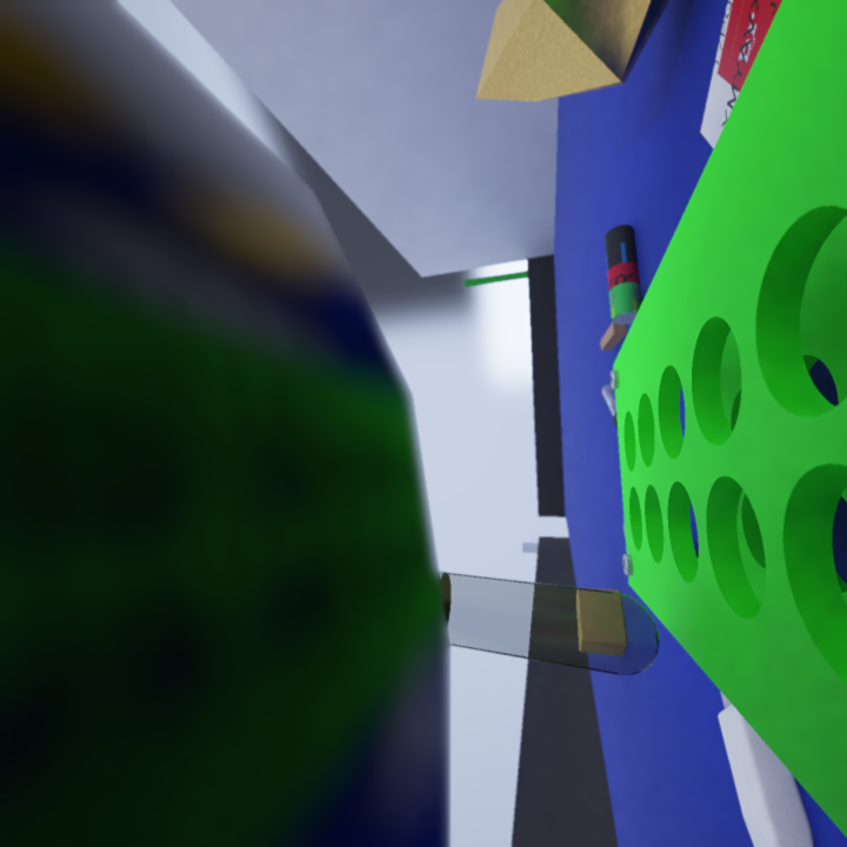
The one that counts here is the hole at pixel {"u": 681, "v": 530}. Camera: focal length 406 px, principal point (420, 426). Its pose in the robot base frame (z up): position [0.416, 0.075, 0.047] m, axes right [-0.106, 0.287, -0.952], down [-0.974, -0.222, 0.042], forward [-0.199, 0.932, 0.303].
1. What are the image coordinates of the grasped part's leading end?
(657, 637)

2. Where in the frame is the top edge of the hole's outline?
(674, 482)

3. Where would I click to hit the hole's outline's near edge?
(696, 525)

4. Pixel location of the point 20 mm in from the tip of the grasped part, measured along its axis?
(518, 617)

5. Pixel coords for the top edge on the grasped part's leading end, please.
(657, 629)

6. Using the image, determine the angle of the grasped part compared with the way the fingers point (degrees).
90.0

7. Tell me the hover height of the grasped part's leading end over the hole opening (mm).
3.4

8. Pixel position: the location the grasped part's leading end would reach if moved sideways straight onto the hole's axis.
(654, 529)

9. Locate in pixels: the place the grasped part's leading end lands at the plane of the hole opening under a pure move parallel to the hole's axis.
(684, 640)

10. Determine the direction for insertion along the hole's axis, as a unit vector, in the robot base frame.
[0.00, 0.00, -1.00]

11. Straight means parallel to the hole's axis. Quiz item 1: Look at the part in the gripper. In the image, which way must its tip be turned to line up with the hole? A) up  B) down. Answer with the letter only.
A

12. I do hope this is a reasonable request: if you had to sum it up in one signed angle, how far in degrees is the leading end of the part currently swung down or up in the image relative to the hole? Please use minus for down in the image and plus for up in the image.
-2.5°

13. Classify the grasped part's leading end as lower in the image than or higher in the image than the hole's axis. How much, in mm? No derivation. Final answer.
14.8 mm lower

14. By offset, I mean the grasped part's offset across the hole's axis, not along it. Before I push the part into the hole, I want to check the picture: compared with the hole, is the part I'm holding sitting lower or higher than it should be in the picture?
lower

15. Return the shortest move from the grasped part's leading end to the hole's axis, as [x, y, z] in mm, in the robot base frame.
[16.0, 2.4, 0.0]

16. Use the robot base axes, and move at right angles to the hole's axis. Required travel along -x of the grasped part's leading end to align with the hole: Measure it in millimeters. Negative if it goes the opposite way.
-16.0

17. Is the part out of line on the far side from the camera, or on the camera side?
On the far side from the camera, 6.5 mm.

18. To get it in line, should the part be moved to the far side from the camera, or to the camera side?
To the camera side, 6.5 mm.

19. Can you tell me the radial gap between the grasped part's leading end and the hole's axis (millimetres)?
16.2
